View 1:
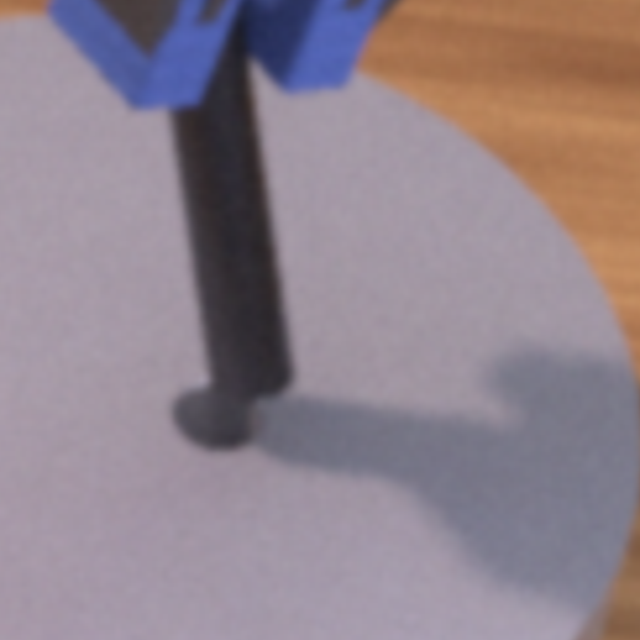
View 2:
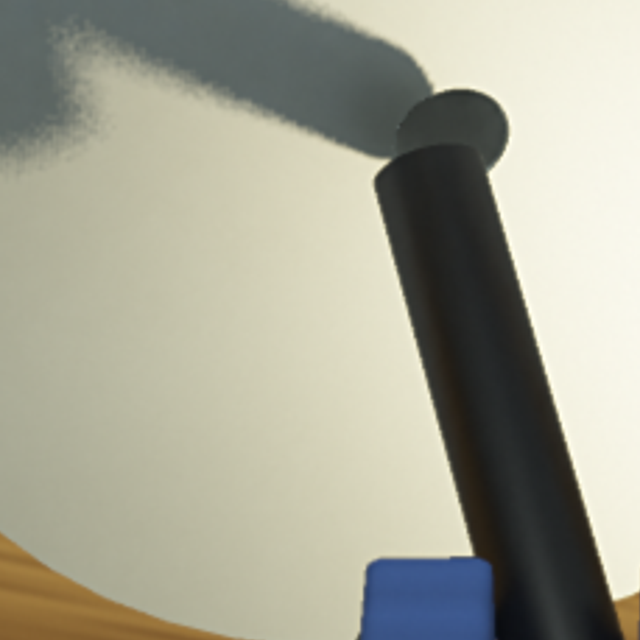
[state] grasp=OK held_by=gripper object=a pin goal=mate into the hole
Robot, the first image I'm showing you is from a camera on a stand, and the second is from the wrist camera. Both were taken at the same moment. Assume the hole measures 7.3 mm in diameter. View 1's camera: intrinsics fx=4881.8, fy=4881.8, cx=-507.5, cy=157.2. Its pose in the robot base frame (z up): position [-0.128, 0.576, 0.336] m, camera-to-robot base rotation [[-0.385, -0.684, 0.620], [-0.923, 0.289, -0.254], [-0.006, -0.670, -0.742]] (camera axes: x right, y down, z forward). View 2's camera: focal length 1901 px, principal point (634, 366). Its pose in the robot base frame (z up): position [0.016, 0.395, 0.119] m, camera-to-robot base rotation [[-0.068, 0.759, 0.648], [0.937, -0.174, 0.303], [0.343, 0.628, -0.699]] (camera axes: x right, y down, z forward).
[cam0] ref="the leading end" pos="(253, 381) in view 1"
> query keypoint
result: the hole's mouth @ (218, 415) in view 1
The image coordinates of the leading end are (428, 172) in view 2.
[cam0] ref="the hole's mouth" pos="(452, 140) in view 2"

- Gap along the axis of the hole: 4 mm
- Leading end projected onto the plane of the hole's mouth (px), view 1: (248, 409)

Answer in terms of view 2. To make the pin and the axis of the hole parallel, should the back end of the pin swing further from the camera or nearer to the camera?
Nearer

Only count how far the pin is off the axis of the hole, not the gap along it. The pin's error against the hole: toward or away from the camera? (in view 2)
Toward

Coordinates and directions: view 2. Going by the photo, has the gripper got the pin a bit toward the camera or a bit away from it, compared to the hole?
A bit toward the camera, 1 mm.
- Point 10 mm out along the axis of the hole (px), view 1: (231, 338)
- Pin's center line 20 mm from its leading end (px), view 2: (512, 468)
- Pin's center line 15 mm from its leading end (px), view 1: (228, 217)
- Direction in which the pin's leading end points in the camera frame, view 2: [-0.28, -0.91, 0.32]
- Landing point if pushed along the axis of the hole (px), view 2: (412, 139)

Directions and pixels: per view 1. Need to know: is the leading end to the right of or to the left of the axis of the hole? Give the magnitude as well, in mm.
2 mm right

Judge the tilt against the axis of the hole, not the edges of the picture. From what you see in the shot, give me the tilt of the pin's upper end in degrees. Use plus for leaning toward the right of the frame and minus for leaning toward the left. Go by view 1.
-16°

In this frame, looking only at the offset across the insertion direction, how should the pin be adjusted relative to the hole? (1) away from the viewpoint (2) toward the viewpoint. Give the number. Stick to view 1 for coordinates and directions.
2
